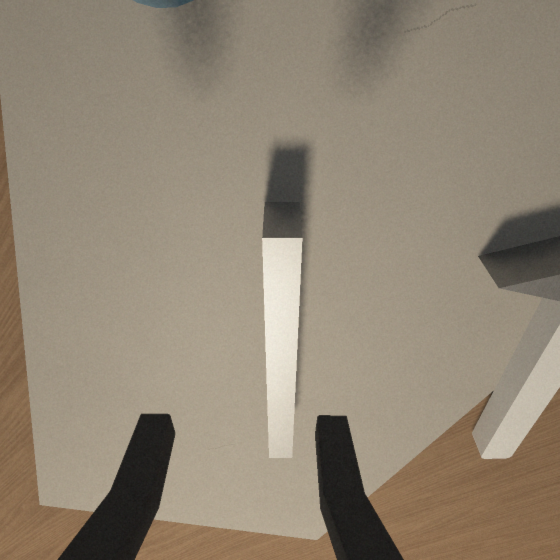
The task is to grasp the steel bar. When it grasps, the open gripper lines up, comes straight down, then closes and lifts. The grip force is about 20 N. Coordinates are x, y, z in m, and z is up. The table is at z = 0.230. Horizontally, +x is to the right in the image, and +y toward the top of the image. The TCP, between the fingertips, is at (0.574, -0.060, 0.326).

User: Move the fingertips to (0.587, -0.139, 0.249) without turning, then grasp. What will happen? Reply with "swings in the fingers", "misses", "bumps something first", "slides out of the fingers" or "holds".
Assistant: holds

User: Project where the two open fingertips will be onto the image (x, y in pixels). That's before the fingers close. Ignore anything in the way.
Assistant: (244, 377) and (321, 378)

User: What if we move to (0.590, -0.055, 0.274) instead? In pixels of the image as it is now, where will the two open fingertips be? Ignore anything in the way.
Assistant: (233, 303) and (345, 304)

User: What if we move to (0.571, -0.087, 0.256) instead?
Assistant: (205, 324) and (297, 325)
